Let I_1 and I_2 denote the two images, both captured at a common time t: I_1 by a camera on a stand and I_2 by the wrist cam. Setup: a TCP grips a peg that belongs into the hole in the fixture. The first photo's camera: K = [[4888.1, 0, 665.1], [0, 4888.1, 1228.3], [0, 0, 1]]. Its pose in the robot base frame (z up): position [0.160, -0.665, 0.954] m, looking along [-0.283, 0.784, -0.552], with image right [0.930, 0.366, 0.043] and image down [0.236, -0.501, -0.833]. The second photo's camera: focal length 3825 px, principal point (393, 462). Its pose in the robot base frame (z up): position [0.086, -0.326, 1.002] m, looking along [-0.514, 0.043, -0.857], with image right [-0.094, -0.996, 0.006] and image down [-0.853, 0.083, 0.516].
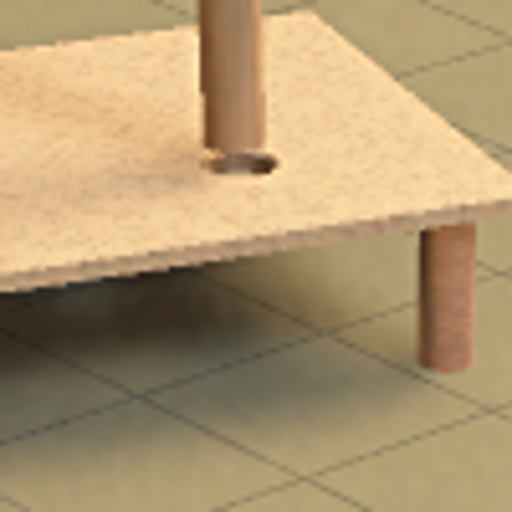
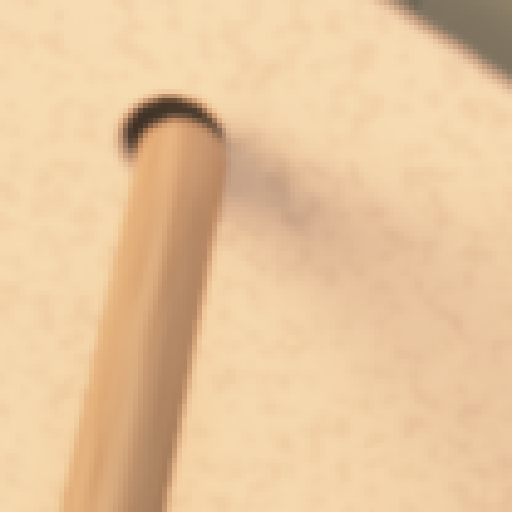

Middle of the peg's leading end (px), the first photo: (234, 144)
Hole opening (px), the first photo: (240, 163)
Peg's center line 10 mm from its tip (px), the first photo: (230, 27)
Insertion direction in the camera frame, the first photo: [-0.04, 0.83, 0.55]
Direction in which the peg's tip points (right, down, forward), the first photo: [0.00, 0.88, 0.48]
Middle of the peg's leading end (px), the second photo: (182, 159)
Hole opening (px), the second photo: (172, 144)
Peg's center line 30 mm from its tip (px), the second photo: (125, 451)
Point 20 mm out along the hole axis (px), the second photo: (156, 305)
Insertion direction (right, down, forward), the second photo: [-0.01, -0.52, 0.86]
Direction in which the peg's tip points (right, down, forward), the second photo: [0.05, -0.58, 0.81]
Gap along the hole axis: 2 mm
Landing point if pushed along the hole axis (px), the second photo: (183, 145)
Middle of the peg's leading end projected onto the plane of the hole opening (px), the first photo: (235, 165)
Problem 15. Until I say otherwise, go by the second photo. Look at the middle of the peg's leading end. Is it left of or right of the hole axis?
Right
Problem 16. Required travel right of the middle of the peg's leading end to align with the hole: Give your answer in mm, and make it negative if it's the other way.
-1
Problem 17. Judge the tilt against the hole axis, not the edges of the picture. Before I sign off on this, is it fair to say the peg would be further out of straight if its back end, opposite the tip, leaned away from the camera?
Yes
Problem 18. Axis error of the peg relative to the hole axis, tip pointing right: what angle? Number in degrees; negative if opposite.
3
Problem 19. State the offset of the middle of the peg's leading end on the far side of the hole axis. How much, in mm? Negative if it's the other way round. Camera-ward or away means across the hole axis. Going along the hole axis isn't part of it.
0
